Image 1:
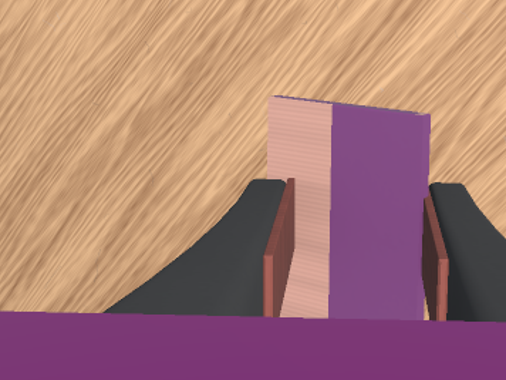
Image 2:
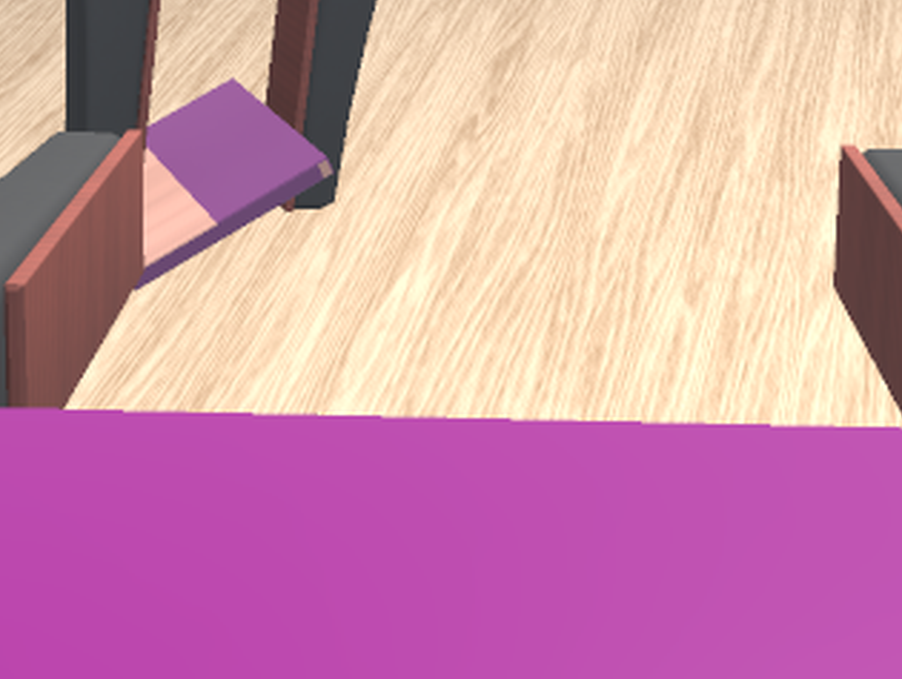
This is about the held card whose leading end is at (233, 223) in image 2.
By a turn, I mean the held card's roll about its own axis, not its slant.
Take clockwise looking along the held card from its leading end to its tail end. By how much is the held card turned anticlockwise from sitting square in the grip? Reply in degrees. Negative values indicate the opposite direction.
32
